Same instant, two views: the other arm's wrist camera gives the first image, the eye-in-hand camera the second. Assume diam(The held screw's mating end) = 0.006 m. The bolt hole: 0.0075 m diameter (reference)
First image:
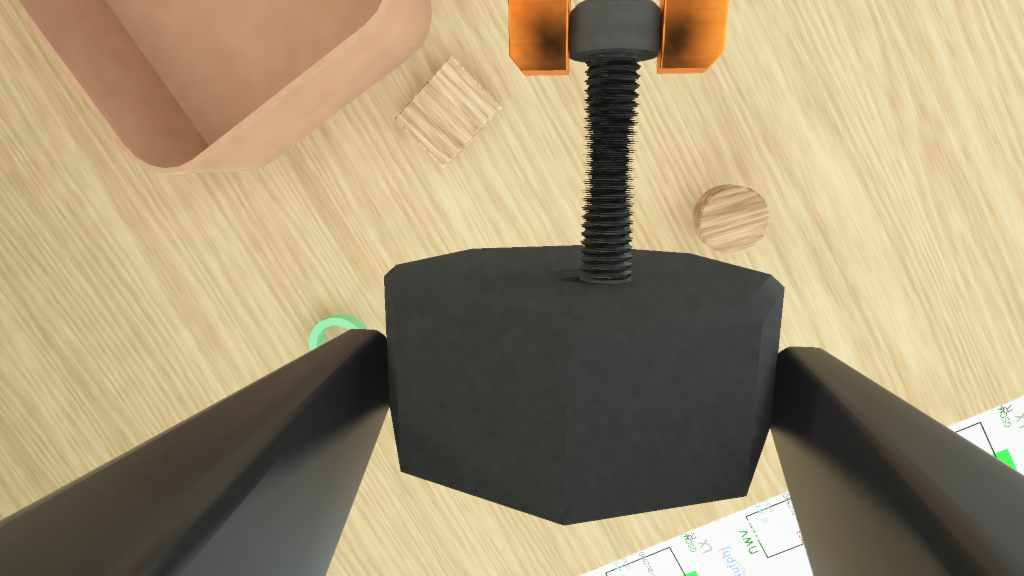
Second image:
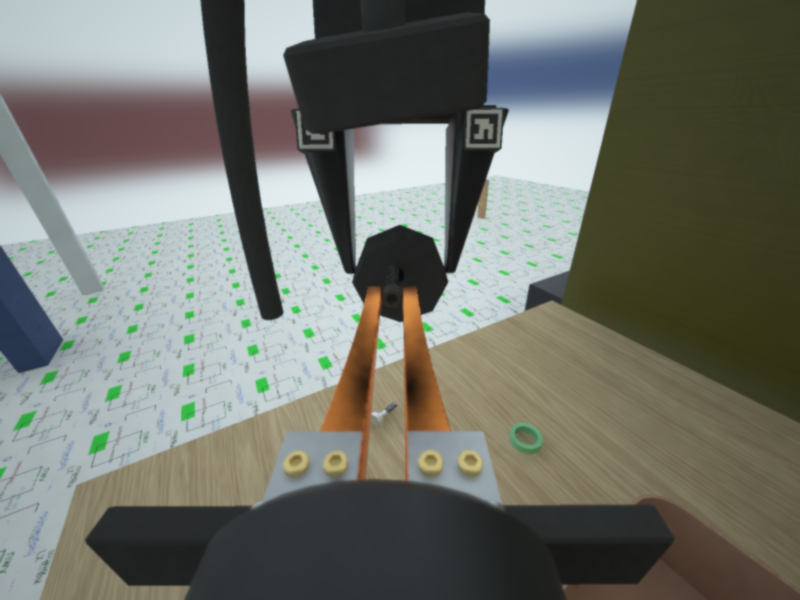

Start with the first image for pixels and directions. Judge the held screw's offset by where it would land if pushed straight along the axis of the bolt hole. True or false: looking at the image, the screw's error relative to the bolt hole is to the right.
True
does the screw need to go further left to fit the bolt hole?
yes
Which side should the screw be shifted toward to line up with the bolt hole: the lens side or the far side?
the far side
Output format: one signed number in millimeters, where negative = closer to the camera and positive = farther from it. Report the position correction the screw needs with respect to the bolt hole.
3.5
